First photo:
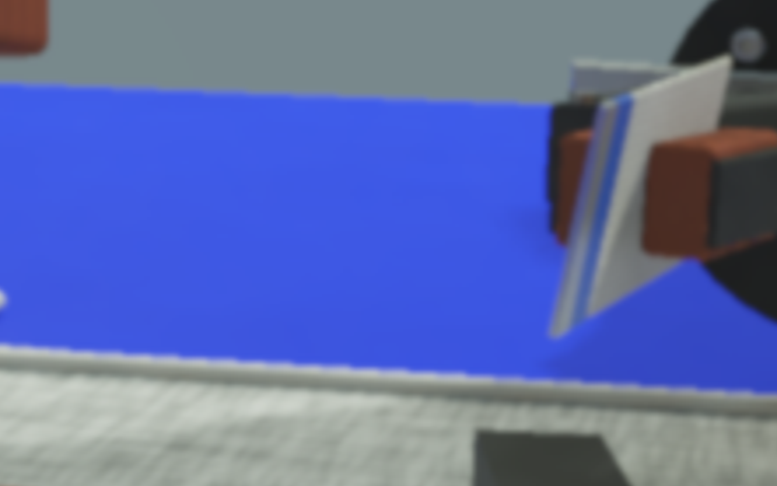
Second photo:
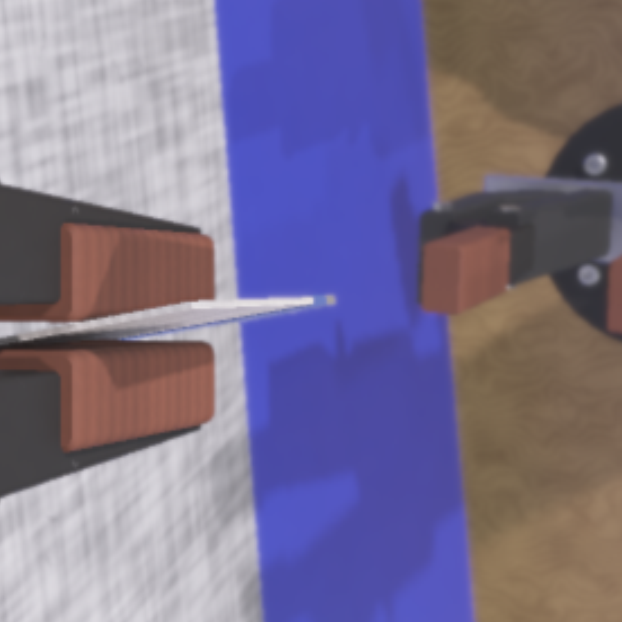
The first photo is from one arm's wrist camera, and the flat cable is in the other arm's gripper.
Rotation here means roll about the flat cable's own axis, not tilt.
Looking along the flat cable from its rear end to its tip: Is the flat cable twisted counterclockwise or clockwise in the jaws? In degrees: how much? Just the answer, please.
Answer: 10 deg counterclockwise

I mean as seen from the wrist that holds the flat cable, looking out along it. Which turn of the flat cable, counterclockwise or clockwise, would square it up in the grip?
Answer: clockwise

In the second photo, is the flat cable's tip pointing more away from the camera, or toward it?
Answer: away

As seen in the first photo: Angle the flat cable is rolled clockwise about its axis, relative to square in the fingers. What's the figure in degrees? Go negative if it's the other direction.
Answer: 10

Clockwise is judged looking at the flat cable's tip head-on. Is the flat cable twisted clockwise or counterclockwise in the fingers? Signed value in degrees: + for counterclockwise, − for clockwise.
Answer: -10
